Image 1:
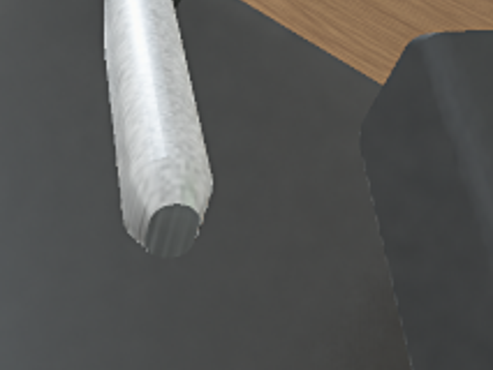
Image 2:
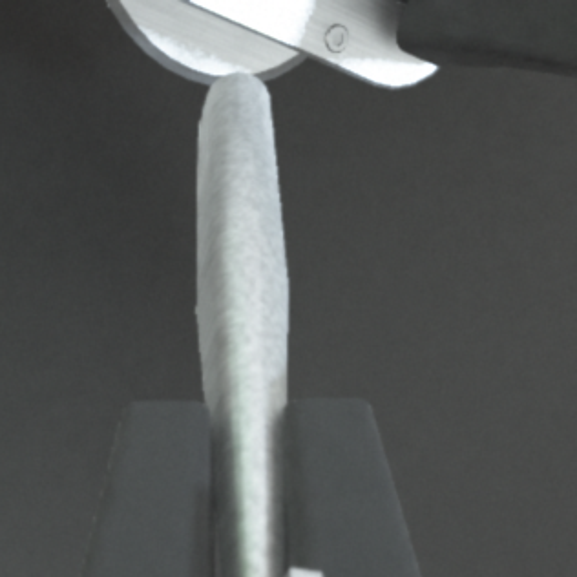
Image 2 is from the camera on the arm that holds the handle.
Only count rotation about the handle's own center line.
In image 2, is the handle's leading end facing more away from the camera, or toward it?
Away
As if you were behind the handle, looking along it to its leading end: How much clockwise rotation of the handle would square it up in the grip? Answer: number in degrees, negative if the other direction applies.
-19
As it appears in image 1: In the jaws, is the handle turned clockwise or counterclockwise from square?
Counterclockwise
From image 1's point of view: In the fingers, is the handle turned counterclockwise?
Yes
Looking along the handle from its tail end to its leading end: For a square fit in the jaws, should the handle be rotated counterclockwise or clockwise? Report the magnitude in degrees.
19° counterclockwise
